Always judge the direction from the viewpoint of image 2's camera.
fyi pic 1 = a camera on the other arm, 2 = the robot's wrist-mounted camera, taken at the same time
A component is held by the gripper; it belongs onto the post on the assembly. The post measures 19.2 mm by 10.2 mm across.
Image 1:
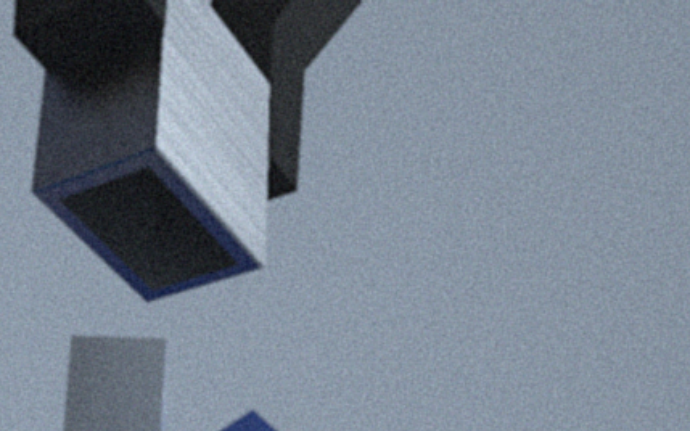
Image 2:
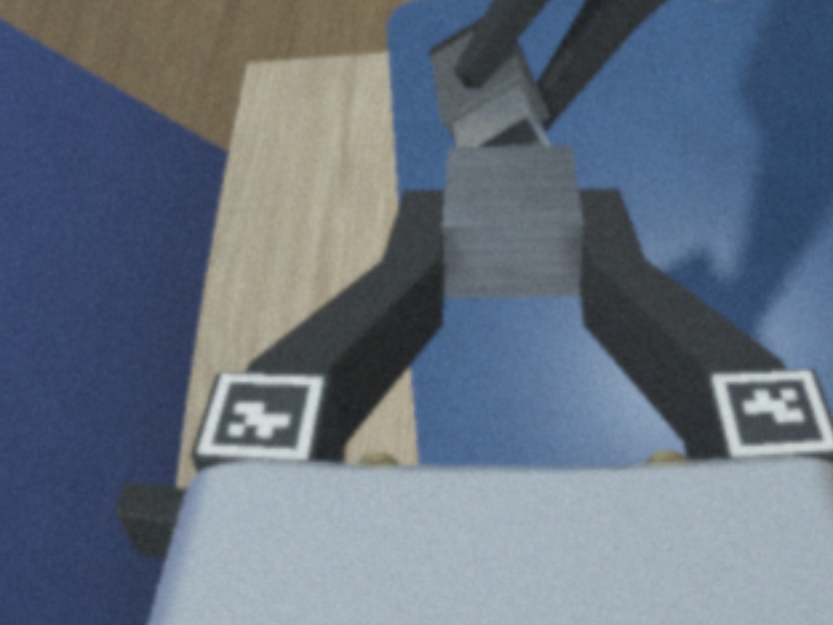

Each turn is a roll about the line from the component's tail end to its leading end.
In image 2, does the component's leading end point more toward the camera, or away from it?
away
